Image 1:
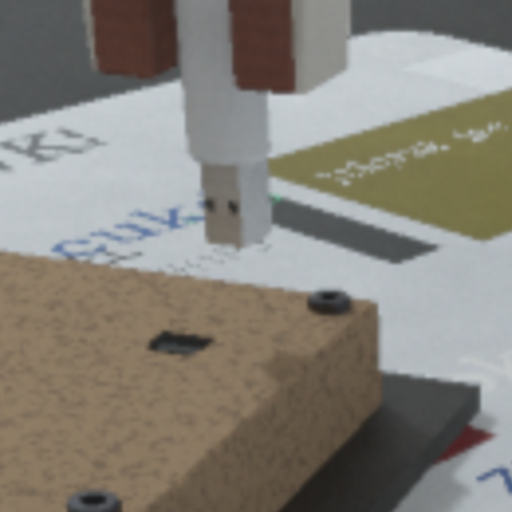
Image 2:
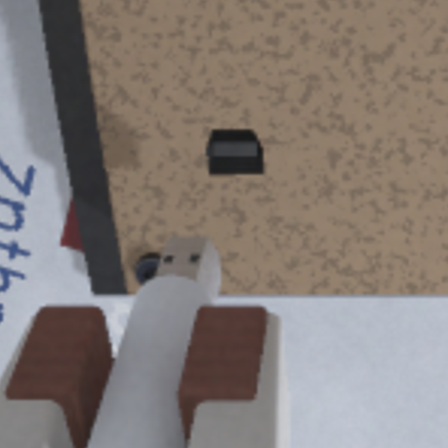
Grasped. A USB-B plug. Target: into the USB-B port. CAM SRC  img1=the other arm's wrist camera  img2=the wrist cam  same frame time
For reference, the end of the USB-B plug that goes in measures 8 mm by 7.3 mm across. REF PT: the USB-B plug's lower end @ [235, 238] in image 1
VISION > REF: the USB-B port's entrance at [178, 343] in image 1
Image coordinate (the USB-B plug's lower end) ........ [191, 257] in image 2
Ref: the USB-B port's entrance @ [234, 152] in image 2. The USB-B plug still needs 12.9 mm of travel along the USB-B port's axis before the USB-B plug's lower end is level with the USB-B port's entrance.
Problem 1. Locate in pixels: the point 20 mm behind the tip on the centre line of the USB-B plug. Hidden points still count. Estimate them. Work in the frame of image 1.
[225, 95]

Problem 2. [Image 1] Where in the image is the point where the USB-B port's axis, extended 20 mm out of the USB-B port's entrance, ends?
[166, 205]

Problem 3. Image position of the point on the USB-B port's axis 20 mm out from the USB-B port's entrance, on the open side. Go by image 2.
[214, 226]

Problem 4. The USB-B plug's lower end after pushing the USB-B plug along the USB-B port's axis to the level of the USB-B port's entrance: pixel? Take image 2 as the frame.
[205, 209]

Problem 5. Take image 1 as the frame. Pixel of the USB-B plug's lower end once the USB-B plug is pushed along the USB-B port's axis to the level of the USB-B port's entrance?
[242, 325]

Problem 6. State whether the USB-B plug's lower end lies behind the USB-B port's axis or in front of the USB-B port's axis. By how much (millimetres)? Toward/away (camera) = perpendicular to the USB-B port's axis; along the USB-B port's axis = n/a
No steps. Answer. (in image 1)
6.2 mm behind

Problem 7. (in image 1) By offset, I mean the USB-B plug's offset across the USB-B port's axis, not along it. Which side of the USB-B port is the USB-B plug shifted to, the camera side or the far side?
The far side, 6.2 mm.

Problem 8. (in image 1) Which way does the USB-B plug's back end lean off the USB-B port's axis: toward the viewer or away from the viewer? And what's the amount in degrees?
0.0°

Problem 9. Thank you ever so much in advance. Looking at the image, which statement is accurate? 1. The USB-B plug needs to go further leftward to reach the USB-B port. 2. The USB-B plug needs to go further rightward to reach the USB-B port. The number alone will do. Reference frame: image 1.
1

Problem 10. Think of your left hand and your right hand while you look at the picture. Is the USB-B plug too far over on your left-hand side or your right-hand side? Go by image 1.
It's too far over on the right-hand side.

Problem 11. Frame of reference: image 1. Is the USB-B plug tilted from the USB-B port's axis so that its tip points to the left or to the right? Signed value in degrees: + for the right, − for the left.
0.0

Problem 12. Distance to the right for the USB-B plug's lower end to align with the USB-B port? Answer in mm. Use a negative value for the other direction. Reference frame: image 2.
1.9

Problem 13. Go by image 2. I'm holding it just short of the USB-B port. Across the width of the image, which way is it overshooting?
To the left.
